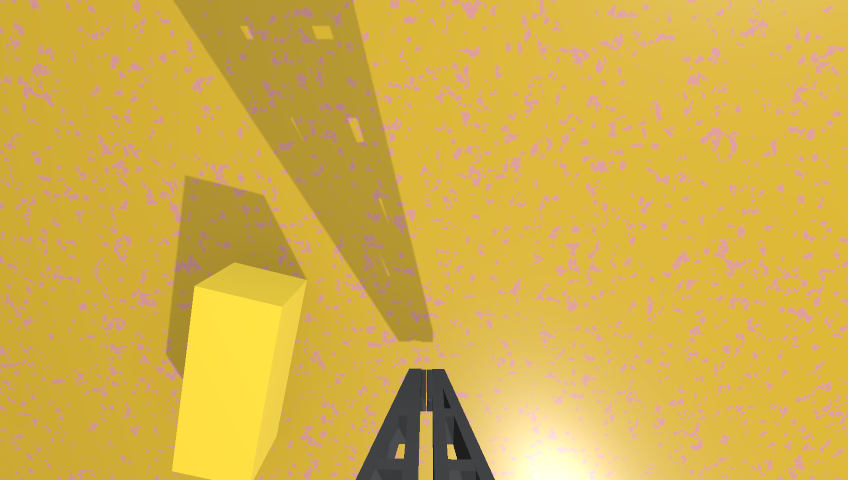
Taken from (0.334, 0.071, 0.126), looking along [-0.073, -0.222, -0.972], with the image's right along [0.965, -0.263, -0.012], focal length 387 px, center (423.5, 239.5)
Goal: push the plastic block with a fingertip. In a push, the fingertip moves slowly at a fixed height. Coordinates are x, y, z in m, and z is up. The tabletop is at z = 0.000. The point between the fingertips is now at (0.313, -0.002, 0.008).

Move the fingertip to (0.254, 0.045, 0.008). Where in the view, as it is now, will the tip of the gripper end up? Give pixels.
(212, 290)

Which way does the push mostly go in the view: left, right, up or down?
left

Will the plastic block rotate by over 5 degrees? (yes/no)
yes

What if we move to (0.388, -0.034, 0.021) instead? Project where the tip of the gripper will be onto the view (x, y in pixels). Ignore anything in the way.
(682, 432)
